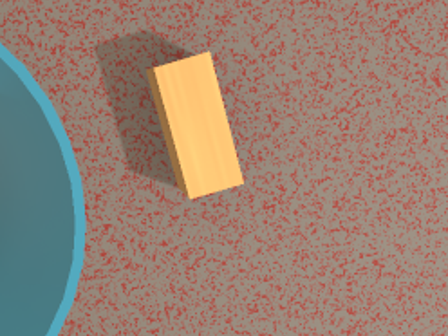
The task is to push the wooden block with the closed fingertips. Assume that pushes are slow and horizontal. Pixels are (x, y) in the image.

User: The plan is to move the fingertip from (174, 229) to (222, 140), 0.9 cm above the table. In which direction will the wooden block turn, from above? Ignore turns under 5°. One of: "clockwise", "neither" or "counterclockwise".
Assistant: counterclockwise
